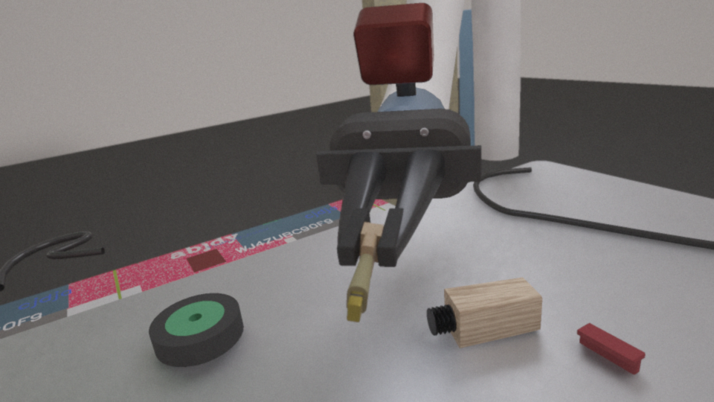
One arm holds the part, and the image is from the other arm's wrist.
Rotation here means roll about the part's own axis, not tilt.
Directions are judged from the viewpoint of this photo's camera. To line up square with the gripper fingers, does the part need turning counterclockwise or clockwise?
Counterclockwise
